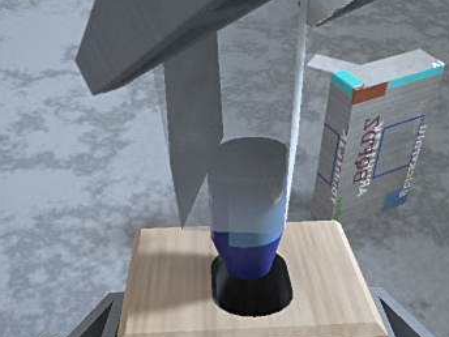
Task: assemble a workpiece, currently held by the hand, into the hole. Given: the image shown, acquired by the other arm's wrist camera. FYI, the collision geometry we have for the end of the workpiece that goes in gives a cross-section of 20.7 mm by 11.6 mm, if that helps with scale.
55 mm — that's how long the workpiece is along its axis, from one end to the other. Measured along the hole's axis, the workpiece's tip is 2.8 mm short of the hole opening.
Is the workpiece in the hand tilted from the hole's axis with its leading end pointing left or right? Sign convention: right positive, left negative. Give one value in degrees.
0
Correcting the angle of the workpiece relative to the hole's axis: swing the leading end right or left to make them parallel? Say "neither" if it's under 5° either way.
neither
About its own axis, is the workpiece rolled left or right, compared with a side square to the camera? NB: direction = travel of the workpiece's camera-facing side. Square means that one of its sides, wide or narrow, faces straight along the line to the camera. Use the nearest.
left
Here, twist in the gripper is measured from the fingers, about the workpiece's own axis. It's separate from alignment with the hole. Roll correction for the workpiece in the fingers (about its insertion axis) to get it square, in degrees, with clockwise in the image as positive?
32°
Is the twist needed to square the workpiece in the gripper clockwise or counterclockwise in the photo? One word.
clockwise
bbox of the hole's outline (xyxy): [215, 249, 288, 313]
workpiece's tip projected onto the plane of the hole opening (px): (250, 273)
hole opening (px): (250, 279)
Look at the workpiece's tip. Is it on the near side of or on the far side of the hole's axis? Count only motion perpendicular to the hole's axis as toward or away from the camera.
far side
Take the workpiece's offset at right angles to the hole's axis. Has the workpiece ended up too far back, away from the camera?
Yes
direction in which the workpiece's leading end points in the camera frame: [0.03, 0.84, 0.54]
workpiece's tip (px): (250, 259)
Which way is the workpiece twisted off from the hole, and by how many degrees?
Clockwise, 11°
